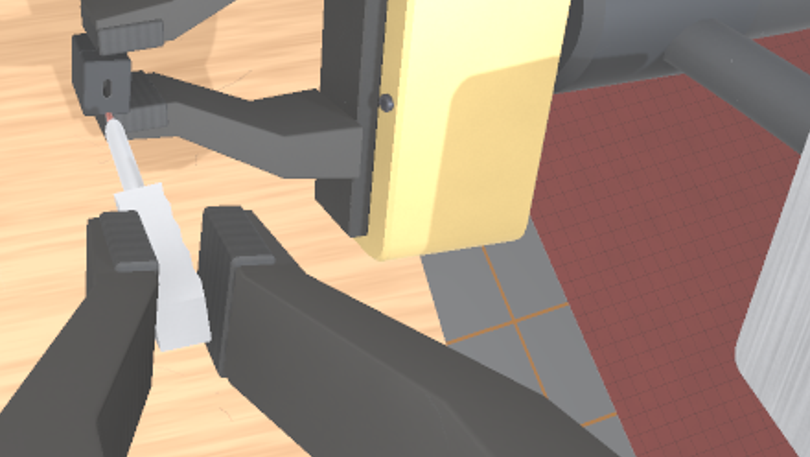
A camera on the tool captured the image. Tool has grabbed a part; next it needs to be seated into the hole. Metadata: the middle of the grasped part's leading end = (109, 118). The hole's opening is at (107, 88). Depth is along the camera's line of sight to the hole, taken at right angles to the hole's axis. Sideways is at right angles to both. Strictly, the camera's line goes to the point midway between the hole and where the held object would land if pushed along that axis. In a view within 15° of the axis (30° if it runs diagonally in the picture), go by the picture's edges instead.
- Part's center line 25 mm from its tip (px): (130, 178)
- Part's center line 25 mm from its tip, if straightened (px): (129, 164)
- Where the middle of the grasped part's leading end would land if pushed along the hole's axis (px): (106, 110)

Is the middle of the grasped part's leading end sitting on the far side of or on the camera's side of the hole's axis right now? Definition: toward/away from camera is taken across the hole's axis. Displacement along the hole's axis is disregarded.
Far side

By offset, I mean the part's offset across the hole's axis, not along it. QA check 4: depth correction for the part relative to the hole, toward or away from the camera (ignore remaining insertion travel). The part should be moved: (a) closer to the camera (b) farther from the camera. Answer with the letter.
a

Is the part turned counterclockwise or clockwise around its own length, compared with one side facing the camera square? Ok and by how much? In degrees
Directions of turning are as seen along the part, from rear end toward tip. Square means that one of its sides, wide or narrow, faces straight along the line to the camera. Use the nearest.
Unclear from this view: somewhere between 12 deg clockwise and 16 deg counterclockwise. A closer look or another angle would help.

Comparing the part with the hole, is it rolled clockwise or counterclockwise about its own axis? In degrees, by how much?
Hard to tell from this view: somewhere between 4 deg clockwise and 24 deg counterclockwise. I'd look again from closer, or from another side.

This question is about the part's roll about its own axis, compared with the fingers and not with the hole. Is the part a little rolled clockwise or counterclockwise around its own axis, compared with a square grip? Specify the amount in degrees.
Unclear from this view: probably between 6 deg counterclockwise and 34 deg counterclockwise. I'd look again from closer, or from another side.

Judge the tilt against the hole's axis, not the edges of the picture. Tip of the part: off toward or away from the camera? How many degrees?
Toward, 8°
